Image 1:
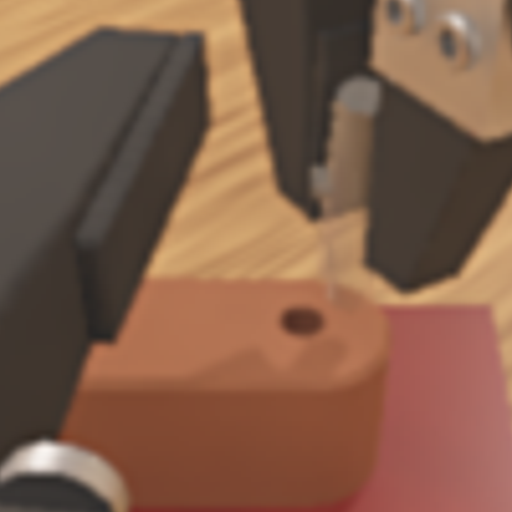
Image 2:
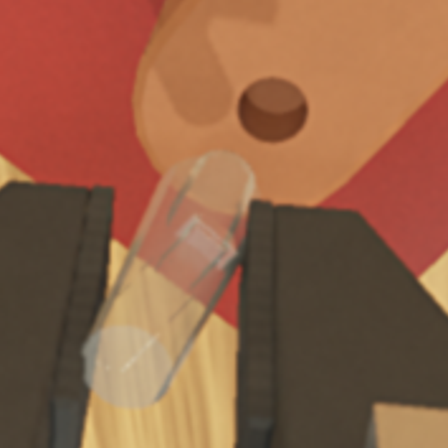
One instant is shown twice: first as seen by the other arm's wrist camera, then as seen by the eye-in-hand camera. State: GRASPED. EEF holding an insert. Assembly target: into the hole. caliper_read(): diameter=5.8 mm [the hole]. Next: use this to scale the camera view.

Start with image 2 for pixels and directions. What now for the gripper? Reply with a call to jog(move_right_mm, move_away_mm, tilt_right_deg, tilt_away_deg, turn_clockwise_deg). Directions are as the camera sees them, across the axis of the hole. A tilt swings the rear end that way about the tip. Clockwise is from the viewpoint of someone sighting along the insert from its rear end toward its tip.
jog(2.8, -4.7, 5, 4, 0)

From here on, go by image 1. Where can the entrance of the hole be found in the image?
[302, 321]

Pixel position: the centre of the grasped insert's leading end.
[348, 296]

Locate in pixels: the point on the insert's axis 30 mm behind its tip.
[362, 113]

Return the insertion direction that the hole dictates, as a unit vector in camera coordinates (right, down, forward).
[-0.10, 0.80, 0.59]

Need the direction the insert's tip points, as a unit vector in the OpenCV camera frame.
[-0.09, 0.73, 0.68]

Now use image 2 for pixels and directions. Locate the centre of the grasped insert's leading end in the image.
[223, 179]

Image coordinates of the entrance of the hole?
[272, 110]

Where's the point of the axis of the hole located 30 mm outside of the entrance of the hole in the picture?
[239, 297]

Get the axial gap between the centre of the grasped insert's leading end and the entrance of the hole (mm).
4.5 mm

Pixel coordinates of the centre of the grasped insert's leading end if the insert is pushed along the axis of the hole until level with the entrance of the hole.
[228, 156]

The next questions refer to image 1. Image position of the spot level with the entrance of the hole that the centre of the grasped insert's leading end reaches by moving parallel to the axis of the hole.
[346, 322]

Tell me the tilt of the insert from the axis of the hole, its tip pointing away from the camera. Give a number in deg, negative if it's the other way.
+6.8
